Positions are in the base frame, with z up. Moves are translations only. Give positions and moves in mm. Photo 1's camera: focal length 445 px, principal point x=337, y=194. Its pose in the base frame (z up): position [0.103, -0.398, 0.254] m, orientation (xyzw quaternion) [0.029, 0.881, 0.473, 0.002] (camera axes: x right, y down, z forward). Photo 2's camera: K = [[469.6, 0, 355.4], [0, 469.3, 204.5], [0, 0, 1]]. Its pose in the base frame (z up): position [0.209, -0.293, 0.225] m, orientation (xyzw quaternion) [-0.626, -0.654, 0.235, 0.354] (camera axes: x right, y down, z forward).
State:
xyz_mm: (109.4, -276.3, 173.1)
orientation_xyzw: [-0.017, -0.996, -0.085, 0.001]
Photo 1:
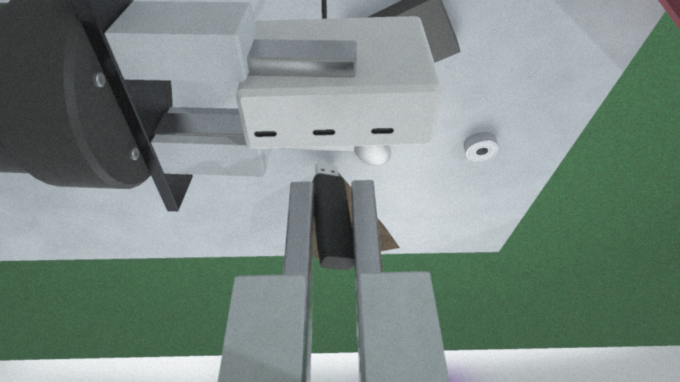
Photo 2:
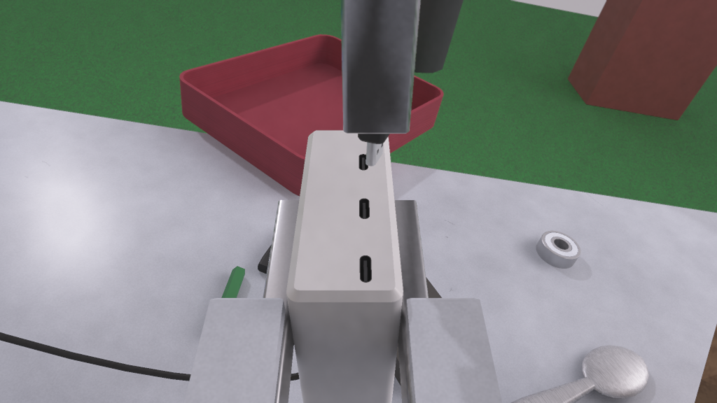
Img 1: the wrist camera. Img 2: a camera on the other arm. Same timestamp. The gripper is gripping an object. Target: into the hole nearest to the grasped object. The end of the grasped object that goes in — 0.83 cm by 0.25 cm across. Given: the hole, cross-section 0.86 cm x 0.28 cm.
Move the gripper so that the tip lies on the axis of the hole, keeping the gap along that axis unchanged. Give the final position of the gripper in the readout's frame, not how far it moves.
(110.0, -278.6, 172.7)
